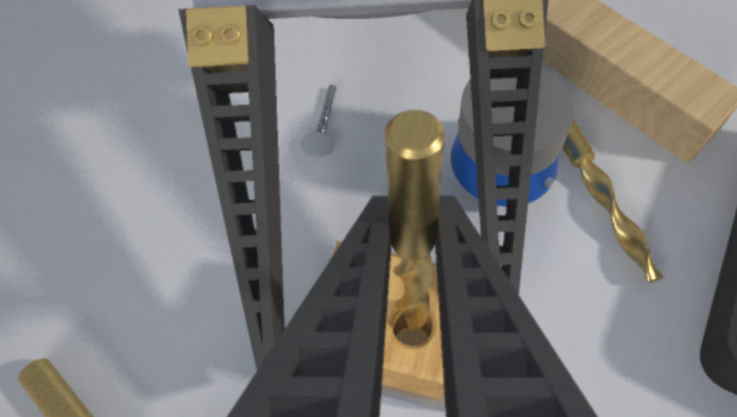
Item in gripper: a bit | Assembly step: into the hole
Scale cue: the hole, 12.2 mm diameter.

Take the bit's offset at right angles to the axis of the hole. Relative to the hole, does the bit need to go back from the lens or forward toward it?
Forward toward the lens, 2 mm.

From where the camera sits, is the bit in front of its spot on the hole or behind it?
behind

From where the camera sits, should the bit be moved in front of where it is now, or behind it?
in front
